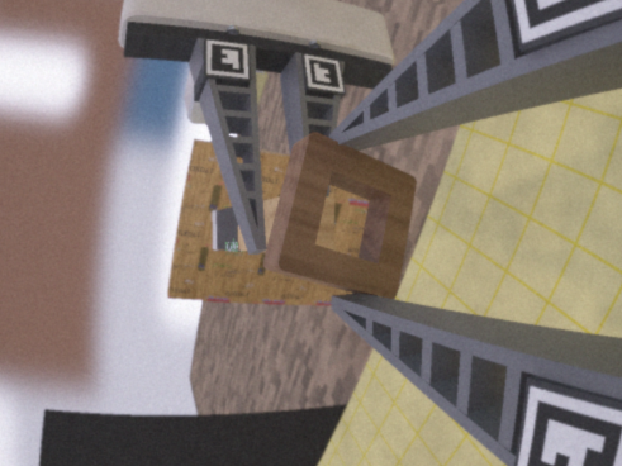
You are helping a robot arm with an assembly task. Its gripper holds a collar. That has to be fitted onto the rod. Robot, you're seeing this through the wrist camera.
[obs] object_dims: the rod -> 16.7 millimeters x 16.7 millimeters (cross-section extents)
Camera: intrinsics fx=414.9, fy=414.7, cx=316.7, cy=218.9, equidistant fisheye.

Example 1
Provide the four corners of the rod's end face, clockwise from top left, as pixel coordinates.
(283,195), (334,197), (335,252), (284,254)
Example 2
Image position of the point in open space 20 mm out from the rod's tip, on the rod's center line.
(345,222)
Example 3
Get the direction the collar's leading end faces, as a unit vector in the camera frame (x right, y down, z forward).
[-0.46, 0.10, 0.88]
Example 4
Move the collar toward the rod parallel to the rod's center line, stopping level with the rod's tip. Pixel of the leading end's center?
(303,224)
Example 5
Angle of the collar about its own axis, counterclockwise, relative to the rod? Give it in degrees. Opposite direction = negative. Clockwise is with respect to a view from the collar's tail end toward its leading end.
-17
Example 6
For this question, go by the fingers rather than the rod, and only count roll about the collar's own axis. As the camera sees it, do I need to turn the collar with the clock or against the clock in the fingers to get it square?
against
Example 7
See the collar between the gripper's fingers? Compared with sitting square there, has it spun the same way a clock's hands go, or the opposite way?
It has spun the same way as a clock's hands, by 17°.
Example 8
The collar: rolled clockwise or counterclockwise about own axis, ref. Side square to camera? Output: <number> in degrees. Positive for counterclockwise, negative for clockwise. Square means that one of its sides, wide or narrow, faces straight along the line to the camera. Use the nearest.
-26
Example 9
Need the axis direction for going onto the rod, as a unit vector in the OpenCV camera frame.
[-0.46, 0.04, 0.89]
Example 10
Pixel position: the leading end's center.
(335,222)
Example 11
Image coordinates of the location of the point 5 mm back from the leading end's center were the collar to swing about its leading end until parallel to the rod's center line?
(345,221)
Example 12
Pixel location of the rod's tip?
(309,224)
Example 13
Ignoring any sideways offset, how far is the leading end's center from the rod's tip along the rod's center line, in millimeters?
18.5 mm
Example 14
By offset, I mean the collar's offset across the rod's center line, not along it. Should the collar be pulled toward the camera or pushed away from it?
pushed
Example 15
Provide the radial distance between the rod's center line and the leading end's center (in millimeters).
2.0 mm
